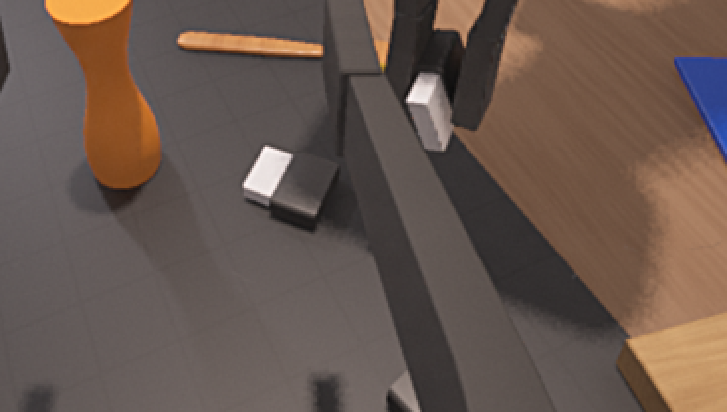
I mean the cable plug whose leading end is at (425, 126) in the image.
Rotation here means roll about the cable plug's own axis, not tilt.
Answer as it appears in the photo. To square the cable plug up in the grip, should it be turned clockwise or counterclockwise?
Clockwise

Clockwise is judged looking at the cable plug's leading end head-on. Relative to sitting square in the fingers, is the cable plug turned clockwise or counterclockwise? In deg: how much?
18° counterclockwise
